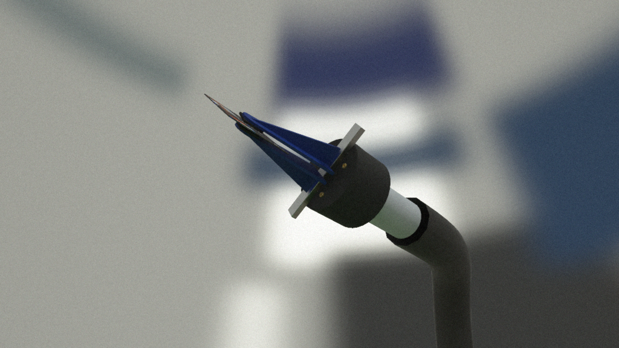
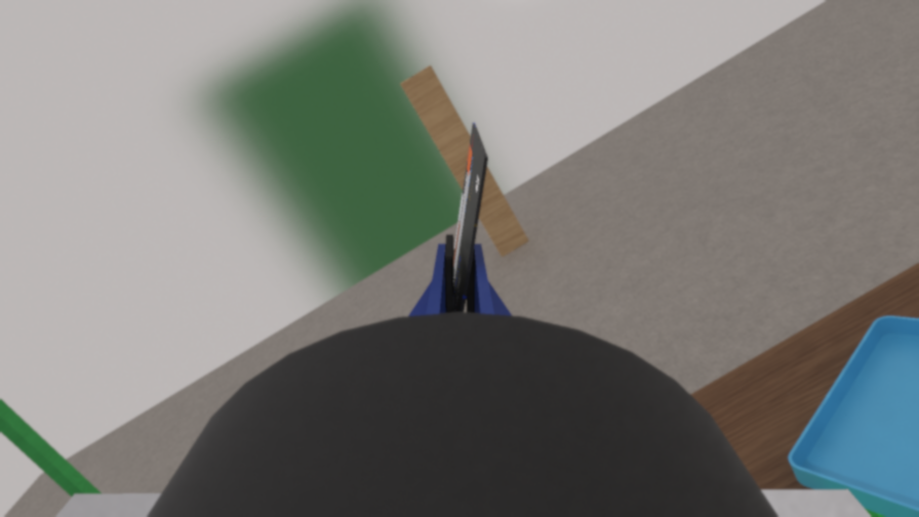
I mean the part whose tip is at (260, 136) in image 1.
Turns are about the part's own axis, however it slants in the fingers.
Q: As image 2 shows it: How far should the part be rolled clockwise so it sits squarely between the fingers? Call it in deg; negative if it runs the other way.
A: 2
